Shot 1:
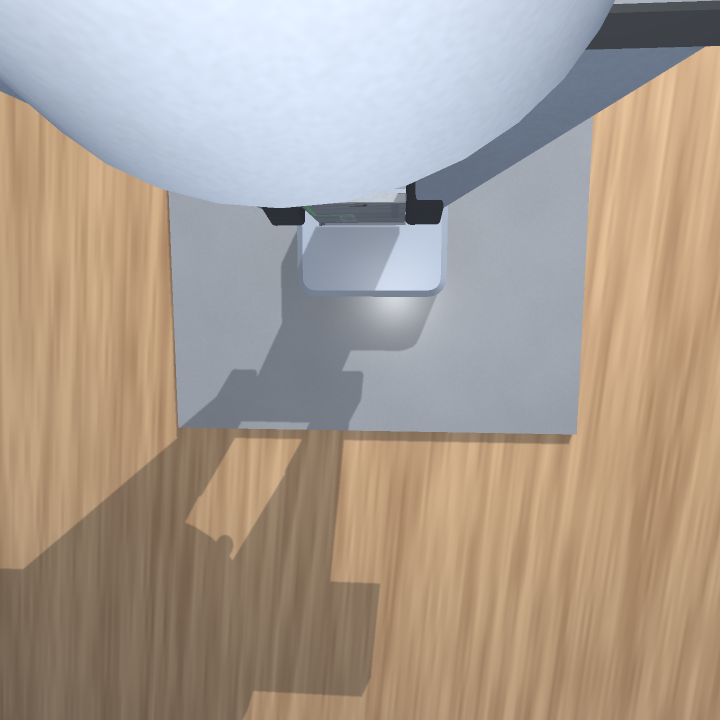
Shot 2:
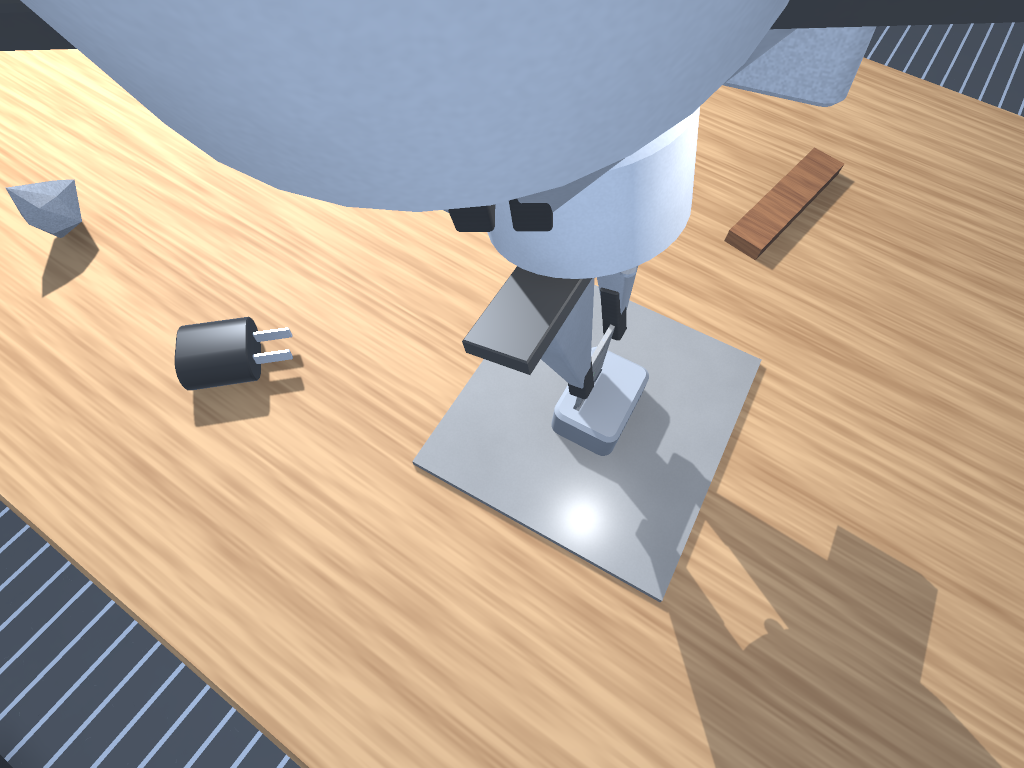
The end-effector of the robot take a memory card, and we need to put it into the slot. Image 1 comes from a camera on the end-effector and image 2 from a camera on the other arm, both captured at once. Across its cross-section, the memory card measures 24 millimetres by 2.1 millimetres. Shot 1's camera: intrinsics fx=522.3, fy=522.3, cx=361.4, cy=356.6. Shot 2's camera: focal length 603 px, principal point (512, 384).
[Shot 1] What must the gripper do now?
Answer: It's lined up and straight, so guide it straight in.
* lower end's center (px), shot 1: (361, 219)
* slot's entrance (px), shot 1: (362, 220)
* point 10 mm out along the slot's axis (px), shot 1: (359, 214)
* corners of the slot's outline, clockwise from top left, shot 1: (318, 215), (405, 214), (405, 225), (319, 225)
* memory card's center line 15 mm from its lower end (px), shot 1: (357, 210)
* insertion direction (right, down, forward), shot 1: [0.06, -0.12, 0.99]
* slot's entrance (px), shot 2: (587, 388)
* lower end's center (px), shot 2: (588, 386)
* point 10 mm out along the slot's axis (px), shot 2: (591, 377)
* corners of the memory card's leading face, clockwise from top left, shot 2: (597, 365), (602, 367), (578, 407), (574, 405)
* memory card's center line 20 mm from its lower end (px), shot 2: (595, 362)
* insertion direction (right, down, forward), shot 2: [-0.04, 0.50, 0.87]
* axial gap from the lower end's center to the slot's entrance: 2.3 mm
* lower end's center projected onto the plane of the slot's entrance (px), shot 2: (587, 388)
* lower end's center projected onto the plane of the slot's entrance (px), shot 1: (362, 220)
